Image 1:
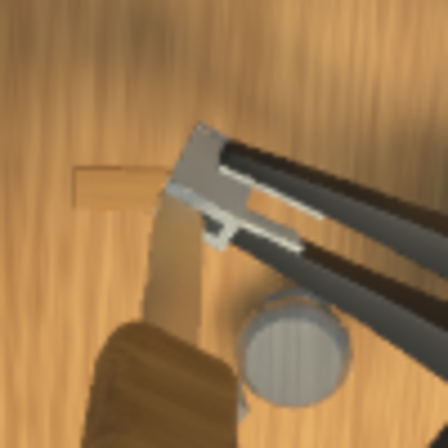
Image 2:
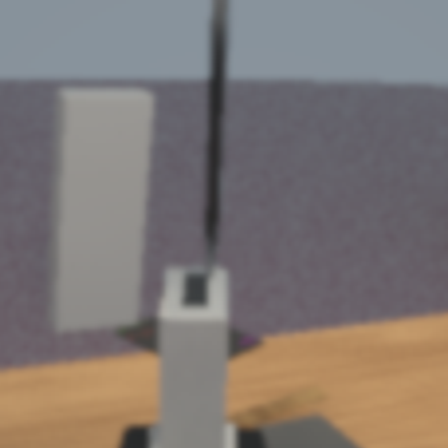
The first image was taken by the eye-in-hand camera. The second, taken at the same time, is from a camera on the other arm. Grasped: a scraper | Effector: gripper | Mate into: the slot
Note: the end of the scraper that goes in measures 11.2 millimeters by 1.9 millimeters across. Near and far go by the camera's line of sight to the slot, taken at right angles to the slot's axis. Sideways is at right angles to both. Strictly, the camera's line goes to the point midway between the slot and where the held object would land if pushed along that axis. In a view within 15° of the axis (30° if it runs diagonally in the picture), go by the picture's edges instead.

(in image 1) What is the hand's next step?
Swing the scraper's rear end 7 deg left, pivoting on its tip. Roll it 3 deg counterclockwise, as seen from its rear end. Shift the scraper 4.3 mm right and 2.9 mm farther from the camera. Then slide it straight in.
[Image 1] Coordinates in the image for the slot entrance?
x=196, y=217
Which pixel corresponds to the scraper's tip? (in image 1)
x=180, y=203
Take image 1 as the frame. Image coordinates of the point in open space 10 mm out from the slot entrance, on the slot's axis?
x=189, y=234
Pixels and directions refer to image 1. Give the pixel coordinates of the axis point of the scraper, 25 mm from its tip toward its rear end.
x=176, y=253
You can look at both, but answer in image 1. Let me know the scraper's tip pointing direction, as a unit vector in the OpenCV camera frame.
[0.00, -0.56, 0.83]
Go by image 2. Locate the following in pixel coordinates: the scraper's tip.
x=212, y=260
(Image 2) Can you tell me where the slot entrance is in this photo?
x=195, y=290
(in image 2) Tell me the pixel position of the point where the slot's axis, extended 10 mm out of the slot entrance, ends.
x=196, y=221
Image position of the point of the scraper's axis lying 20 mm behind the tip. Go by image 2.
x=217, y=128
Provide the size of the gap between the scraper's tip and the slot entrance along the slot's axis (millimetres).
2.7
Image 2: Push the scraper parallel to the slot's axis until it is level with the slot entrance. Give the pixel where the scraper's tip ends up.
x=212, y=278
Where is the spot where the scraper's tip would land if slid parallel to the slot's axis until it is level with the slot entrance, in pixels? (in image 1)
x=182, y=198
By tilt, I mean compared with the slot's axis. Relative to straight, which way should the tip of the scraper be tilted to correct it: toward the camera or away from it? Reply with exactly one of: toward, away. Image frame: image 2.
toward
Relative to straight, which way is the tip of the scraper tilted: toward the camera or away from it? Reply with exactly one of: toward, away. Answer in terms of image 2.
away
